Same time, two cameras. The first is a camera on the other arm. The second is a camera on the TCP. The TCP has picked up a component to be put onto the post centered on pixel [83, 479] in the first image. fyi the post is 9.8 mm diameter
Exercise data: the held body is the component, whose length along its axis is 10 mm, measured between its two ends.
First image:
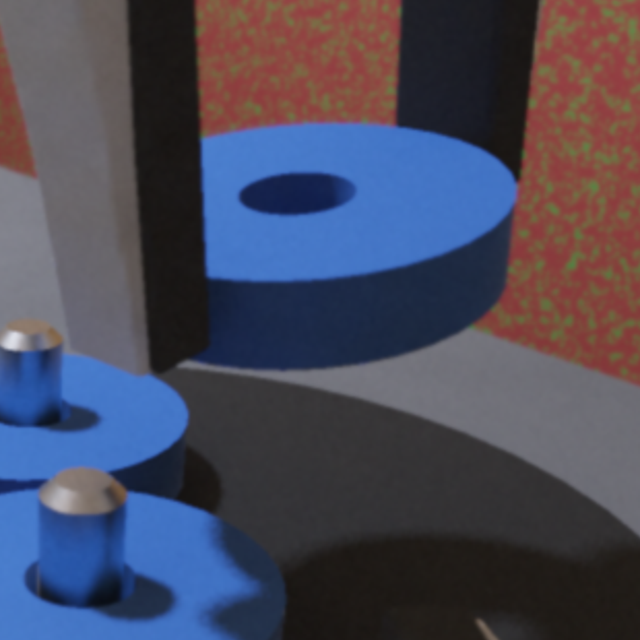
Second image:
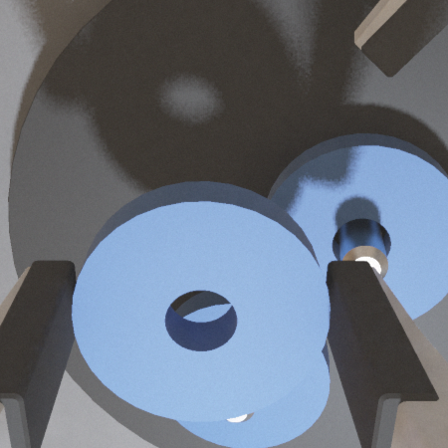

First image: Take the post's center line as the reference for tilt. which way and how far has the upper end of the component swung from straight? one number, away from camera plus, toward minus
-7°
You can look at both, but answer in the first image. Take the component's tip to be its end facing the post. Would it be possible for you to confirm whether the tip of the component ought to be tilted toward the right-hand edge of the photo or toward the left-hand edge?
It ought to be tilted toward the left-hand edge.
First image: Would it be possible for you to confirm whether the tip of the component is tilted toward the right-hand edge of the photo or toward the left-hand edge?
It is tilted toward the right-hand edge.
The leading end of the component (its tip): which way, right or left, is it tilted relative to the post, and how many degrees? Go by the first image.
Right, 6°
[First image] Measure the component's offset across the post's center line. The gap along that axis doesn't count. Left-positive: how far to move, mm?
22.2 mm
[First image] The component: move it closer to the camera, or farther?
Closer
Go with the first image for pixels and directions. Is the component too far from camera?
Yes
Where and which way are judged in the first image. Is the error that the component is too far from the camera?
Yes
